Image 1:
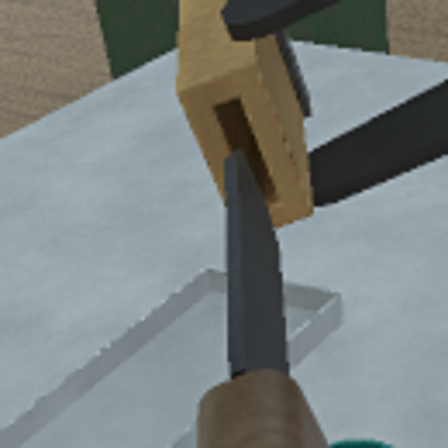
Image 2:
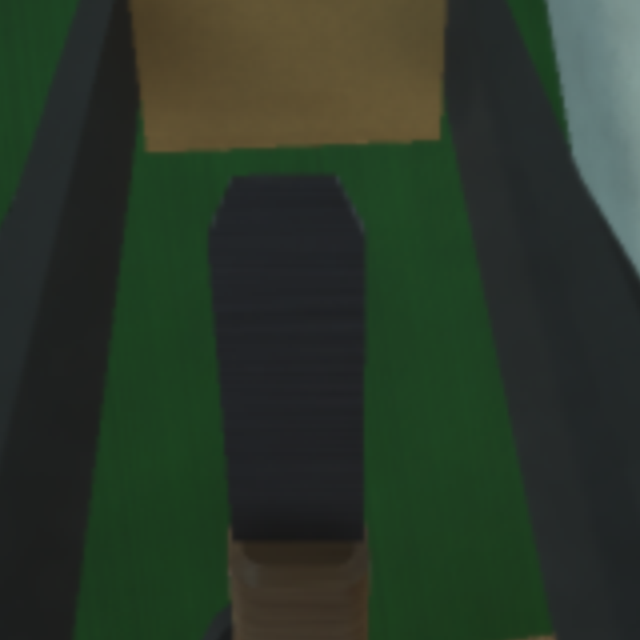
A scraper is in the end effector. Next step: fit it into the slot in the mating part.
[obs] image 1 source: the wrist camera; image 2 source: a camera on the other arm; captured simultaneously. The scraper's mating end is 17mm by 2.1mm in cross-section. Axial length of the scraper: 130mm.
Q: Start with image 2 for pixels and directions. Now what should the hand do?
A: Turn the scraper 2 degrees clockwise, as seen from its back end. Then guide it straight in.

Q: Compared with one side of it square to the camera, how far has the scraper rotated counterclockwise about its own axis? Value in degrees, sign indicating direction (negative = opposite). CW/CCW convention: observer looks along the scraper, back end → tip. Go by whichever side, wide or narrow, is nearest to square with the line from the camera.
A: 1
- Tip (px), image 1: (251, 178)
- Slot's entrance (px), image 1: (247, 157)
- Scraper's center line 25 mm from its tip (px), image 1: (255, 264)
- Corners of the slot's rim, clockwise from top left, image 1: (212, 109), (239, 98), (280, 203), (255, 212)
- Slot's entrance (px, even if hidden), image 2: (289, 105)
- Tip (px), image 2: (283, 177)
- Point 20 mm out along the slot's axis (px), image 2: (293, 249)
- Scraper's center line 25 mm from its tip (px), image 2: (290, 341)
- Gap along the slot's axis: 9 mm
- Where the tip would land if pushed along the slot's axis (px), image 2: (281, 110)
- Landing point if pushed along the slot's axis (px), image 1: (250, 151)
